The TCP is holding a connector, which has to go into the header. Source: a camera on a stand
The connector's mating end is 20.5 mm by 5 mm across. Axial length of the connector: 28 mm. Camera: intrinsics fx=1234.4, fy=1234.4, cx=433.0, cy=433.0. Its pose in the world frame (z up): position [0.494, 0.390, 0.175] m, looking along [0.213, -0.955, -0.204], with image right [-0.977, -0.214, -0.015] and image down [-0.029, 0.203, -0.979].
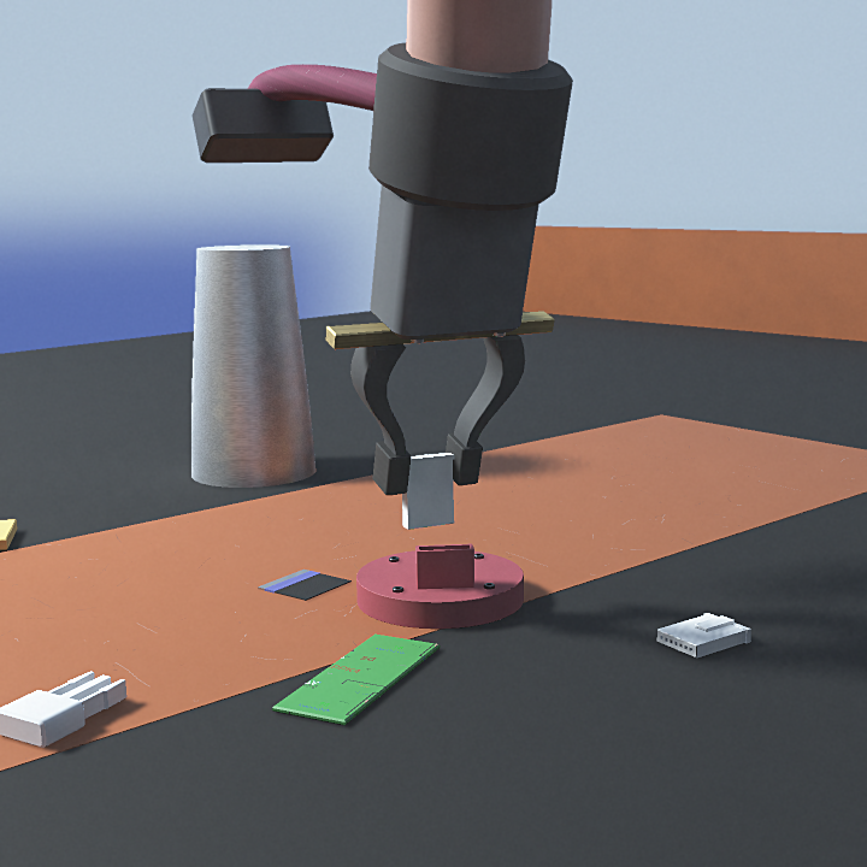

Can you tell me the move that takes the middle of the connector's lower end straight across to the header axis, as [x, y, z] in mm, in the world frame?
[-5.6, -3.5, 0.0]
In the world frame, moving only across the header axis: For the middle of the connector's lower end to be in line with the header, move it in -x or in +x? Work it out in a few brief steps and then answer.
Move right ≈ 6.3 mm, along [-0.98, -0.22, 0.00]
Move away from the camera ≈ 2.2 mm, along [0.22, -0.98, 0.00]
x: 6.3 × -0.98 + 2.2 × 0.22 = -5.7 mm
Final answer: -x
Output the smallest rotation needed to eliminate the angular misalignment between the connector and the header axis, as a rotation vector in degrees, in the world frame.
[-3, -2, 0]
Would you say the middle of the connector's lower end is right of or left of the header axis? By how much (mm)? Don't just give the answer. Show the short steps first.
Leading end at (428, 525), header at (444, 547)
Gap along the axis ≈ 10.0 mm
Pushed straight in, it lands at (429, 549)
Its miss has a component of 15.5 px left
Scale that way ≈ 2.47 px/mm
Offset = 15.5 / 2.47 = 6.3 mm
Final answer: 6.3 mm left
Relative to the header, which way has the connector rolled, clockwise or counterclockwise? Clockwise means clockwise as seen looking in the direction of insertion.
counterclockwise
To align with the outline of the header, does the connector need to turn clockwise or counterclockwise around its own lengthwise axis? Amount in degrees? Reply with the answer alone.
22 deg clockwise
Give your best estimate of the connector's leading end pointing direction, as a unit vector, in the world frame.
[-0.03, 0.06, -1.00]
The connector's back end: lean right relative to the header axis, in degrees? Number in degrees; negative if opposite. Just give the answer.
-1
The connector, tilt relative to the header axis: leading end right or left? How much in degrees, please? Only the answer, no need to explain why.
1 deg right
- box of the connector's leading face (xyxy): [403, 521, 454, 529]
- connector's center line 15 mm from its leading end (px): (427, 489)
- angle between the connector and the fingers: 20 deg
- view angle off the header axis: 73 deg
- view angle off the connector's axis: 78 deg
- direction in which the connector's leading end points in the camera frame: [0.03, 0.99, 0.14]
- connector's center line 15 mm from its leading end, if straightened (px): (428, 489)
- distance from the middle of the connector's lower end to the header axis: 6.6 mm
